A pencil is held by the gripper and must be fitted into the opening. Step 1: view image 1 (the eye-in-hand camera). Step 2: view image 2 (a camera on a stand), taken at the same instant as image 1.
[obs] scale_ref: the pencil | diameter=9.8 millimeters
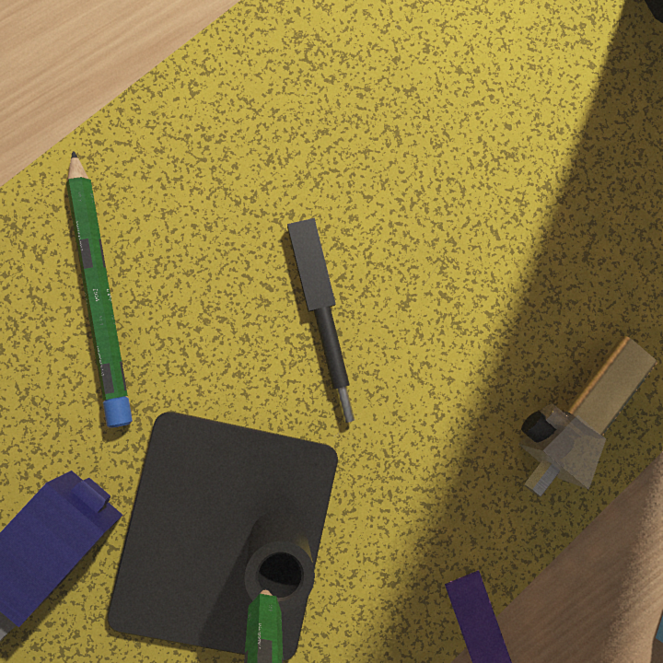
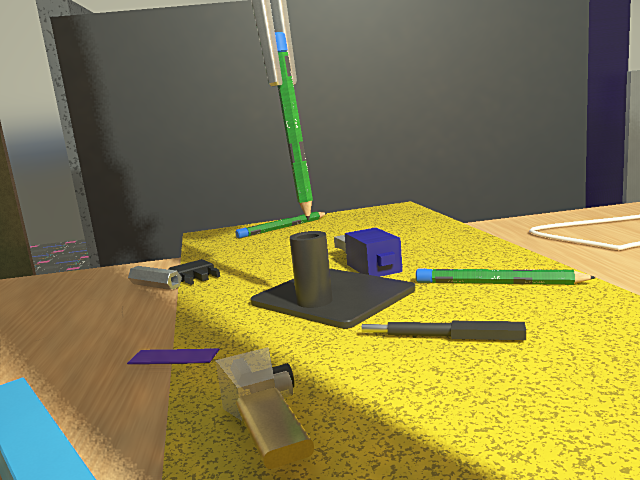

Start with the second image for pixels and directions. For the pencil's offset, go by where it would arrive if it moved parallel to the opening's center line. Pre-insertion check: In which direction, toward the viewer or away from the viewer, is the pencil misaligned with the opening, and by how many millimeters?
Away from the viewer, 4.6 mm
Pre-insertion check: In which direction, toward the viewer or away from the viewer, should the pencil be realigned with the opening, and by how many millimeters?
Toward the viewer, 4.6 mm
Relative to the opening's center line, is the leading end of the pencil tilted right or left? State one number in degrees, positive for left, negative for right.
-4
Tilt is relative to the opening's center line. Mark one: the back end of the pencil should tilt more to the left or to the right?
right
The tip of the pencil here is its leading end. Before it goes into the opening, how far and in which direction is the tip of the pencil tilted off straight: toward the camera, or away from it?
2° toward the camera
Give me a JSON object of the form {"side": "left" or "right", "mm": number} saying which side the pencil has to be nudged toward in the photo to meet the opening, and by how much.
{"side": "left", "mm": 1.5}
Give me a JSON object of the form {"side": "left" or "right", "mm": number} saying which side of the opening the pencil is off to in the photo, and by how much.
{"side": "right", "mm": 1.5}
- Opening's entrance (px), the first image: (279, 576)
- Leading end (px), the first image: (265, 590)
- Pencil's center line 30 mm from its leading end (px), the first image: (264, 641)
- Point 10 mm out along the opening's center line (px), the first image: (280, 587)
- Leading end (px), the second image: (308, 220)
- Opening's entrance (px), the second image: (307, 235)
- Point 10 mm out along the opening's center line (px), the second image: (306, 219)
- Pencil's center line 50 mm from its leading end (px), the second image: (294, 140)
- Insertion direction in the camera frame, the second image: [0.10, 0.97, 0.24]
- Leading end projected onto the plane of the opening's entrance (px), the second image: (309, 233)
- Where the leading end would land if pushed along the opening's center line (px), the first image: (265, 580)
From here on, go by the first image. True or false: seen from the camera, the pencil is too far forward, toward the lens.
False
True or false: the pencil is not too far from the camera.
False
